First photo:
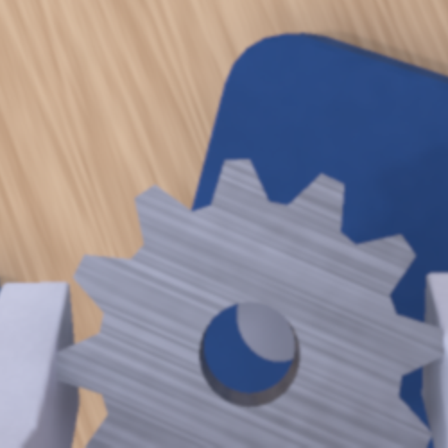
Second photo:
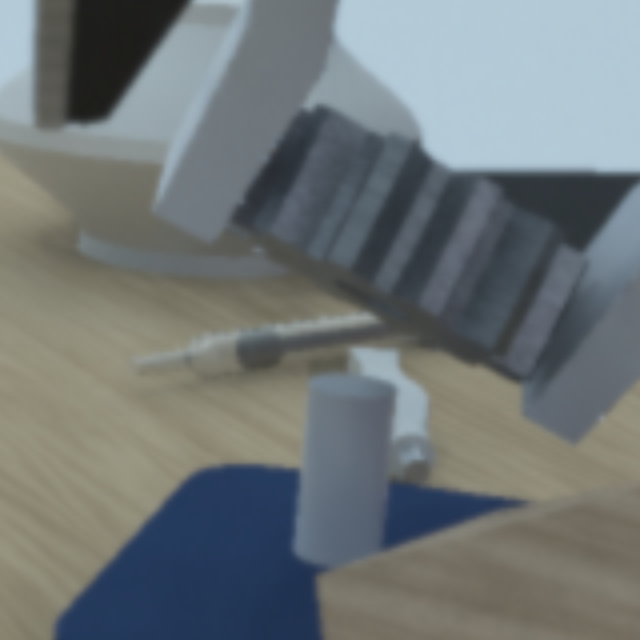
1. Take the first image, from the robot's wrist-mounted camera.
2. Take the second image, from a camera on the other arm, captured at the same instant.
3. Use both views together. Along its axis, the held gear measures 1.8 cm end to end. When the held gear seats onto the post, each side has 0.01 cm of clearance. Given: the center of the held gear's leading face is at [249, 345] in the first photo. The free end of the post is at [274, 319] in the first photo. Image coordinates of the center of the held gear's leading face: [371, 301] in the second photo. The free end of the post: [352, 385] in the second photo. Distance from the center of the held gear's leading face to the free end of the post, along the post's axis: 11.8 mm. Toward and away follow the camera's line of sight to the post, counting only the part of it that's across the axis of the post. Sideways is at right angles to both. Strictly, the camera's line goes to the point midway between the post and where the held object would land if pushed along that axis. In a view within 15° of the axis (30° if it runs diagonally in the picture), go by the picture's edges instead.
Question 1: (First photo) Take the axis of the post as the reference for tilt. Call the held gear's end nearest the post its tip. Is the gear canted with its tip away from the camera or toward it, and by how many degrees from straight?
Tip away from the camera, 28°
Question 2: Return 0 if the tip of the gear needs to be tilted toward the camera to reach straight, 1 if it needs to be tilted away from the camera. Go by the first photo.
0
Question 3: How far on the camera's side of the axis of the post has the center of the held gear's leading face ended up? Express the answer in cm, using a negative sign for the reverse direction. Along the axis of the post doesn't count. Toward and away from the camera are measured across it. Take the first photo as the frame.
+0.10
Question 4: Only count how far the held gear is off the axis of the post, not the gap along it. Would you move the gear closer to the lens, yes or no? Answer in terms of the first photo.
No
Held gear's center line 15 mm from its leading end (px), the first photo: [249, 352]
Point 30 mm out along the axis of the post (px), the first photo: [174, 376]
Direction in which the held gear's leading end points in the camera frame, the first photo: [0.02, 0.21, 0.98]
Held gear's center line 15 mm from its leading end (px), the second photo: [422, 201]
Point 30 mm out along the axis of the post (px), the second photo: [369, 164]
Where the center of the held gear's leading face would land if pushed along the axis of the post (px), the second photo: [364, 387]
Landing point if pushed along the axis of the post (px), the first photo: [284, 324]
